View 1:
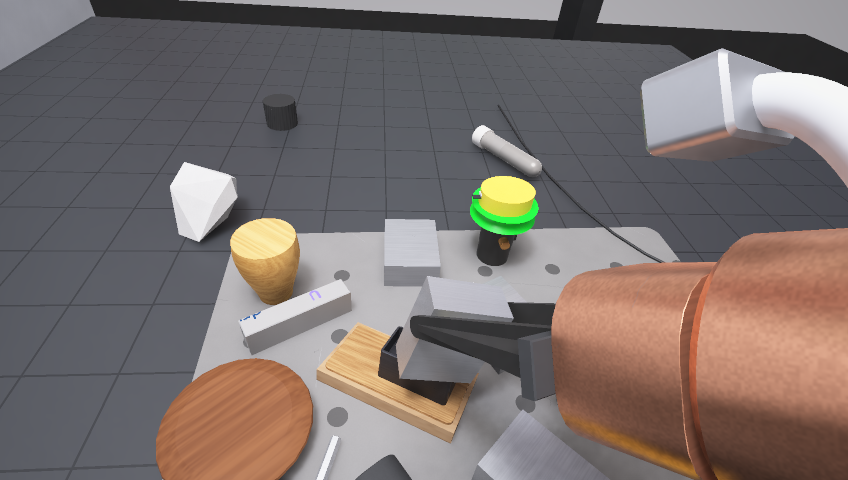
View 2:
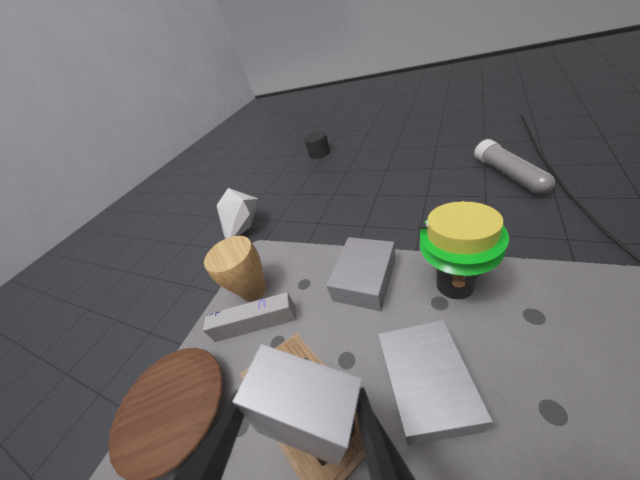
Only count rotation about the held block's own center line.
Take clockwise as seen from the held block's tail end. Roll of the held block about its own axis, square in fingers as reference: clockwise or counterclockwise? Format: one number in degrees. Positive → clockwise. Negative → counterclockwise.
19
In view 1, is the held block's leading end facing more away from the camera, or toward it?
Away
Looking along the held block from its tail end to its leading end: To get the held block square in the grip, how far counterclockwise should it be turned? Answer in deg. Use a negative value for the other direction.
19
